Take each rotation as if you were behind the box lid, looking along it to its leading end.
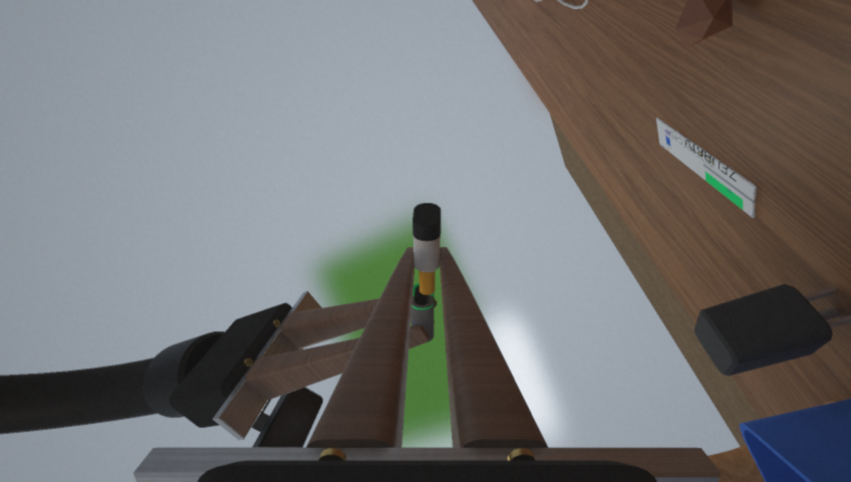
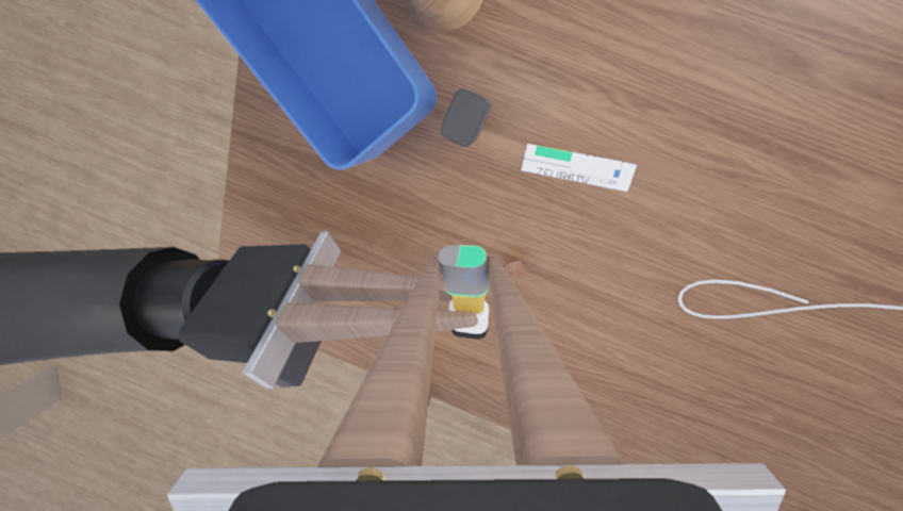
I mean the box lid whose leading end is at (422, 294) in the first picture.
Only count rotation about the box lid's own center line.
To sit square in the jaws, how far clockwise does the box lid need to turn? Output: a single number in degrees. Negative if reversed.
-10
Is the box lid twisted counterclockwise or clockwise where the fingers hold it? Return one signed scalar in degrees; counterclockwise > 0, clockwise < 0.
-10
